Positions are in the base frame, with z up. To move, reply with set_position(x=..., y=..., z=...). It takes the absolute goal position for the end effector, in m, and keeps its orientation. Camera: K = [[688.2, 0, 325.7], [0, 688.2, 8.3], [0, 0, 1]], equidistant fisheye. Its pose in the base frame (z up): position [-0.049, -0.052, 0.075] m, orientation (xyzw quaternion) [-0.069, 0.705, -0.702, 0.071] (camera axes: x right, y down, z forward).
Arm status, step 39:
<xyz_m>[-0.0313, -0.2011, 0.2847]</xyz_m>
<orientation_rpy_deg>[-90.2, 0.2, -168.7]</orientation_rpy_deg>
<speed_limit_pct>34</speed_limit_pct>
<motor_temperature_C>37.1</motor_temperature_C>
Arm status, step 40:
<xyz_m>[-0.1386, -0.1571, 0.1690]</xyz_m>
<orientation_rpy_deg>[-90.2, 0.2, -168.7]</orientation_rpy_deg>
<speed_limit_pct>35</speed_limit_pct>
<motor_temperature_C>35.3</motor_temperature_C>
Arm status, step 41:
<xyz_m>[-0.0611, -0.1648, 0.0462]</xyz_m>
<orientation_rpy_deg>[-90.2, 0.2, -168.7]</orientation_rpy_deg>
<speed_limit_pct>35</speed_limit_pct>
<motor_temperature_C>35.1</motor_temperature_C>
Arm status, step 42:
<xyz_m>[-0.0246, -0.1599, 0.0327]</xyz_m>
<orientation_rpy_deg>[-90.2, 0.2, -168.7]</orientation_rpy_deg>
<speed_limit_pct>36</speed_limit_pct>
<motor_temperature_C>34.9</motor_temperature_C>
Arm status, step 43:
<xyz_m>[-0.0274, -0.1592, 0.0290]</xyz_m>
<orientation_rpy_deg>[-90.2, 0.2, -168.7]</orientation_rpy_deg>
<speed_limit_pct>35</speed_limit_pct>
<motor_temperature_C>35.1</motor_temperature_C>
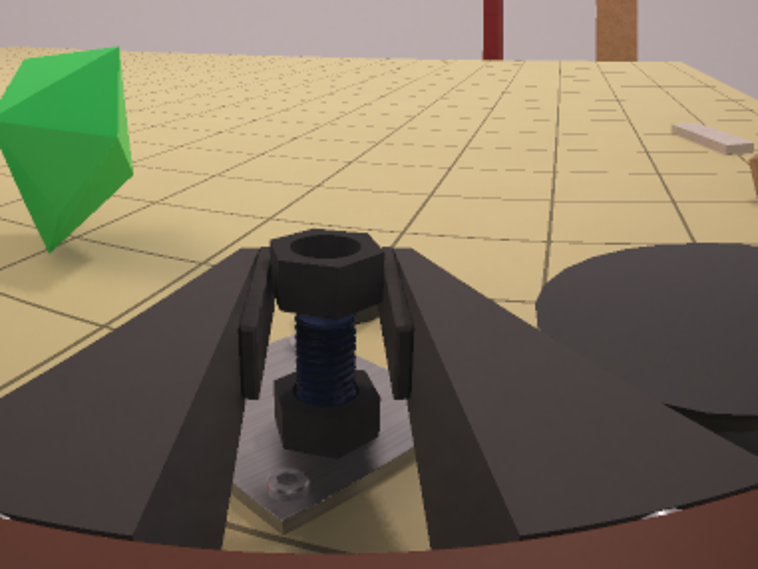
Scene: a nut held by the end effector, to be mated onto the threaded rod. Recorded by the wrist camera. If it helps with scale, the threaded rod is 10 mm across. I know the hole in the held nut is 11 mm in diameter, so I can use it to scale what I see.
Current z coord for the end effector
0.0290 m
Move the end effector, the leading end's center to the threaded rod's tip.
set_position(x=-0.0274, y=-0.1592, z=0.0260)
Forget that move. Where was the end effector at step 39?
[-0.0313, -0.2011, 0.2847]
